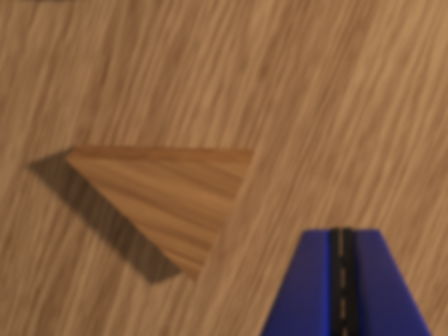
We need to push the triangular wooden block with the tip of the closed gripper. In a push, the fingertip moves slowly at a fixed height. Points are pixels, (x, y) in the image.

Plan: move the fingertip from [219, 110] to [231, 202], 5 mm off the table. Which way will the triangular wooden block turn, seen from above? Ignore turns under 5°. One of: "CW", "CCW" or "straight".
CW
